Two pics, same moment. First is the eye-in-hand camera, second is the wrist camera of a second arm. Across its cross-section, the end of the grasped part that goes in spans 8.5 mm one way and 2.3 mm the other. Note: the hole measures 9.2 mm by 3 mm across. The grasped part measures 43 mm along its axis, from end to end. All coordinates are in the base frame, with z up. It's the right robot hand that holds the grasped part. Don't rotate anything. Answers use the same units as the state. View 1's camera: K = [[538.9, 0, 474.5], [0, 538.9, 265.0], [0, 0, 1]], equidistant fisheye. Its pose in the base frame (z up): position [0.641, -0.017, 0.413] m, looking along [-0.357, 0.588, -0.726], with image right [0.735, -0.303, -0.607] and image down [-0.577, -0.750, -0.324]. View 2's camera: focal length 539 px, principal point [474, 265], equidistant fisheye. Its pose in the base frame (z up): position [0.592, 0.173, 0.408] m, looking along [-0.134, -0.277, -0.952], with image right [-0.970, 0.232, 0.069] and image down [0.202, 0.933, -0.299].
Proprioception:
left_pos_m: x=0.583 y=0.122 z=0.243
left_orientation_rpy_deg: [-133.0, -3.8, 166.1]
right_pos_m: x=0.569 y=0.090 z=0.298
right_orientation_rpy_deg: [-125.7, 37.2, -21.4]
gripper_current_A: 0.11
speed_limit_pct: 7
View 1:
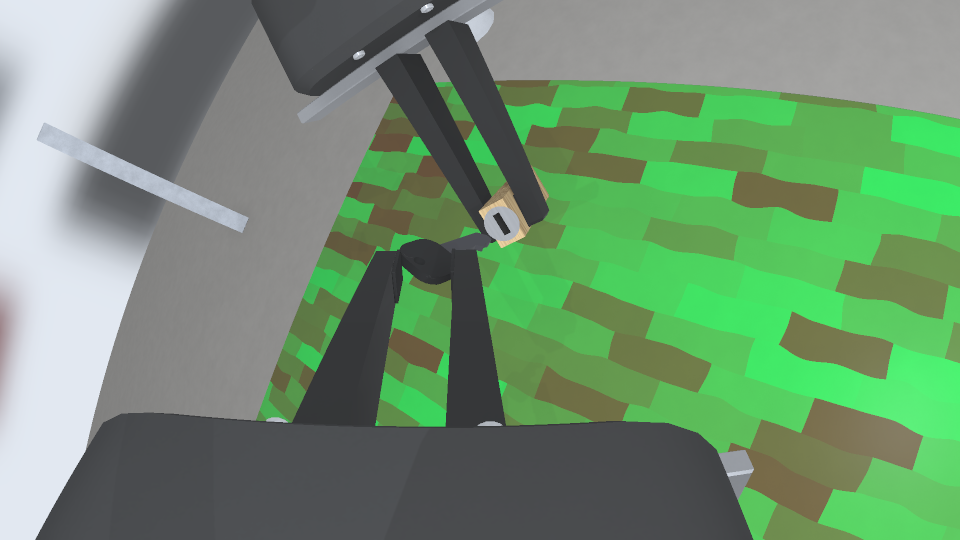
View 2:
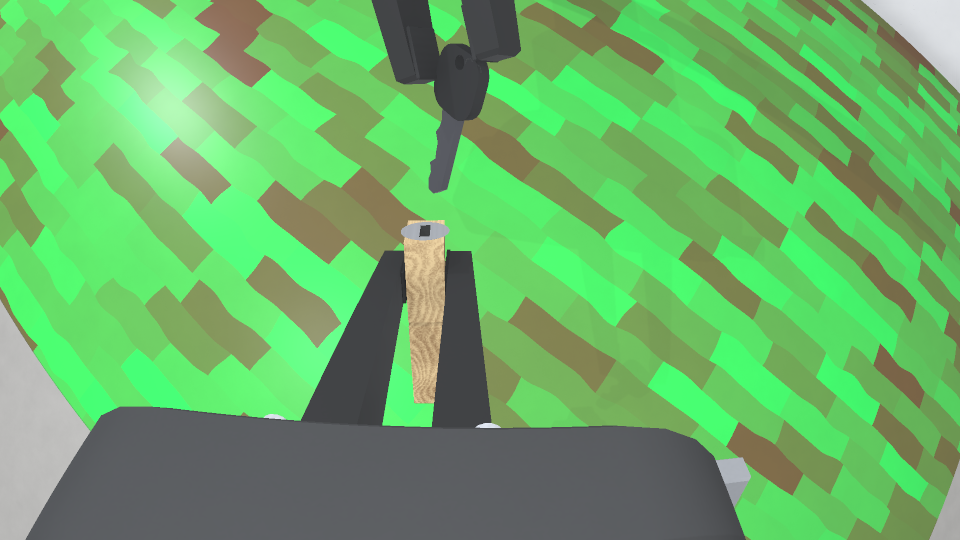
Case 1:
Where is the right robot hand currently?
x=0.569 y=0.090 z=0.298
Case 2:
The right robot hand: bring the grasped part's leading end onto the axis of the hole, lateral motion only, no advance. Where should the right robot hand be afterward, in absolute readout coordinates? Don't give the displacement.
x=0.572 y=0.090 z=0.298
